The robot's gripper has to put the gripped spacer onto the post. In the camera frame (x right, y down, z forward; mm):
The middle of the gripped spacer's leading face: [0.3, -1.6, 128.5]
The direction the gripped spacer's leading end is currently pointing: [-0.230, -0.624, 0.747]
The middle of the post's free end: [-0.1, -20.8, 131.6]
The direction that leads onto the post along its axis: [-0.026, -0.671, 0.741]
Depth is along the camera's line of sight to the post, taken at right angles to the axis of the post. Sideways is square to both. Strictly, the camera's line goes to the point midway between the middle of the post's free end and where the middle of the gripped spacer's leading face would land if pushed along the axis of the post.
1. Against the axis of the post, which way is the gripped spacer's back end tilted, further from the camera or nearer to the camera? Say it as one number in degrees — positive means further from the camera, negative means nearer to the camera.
-2

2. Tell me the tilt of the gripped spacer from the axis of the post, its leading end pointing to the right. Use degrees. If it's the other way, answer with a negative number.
-12

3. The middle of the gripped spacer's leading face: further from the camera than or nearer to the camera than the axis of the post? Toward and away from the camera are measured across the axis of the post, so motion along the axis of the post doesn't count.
Further
